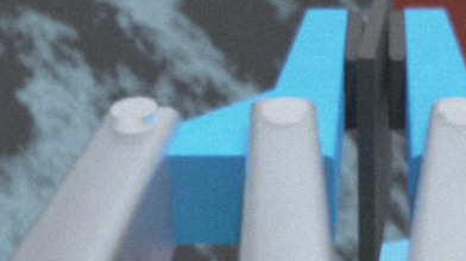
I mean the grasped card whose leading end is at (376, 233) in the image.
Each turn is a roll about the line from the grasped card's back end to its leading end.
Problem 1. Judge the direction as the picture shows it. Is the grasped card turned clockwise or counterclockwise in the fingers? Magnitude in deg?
5° clockwise

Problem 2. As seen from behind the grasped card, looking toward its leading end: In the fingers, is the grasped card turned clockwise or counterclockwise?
Clockwise

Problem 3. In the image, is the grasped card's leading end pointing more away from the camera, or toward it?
Away

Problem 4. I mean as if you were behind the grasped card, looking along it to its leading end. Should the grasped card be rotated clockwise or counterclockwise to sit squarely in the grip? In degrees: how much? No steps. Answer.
5° counterclockwise
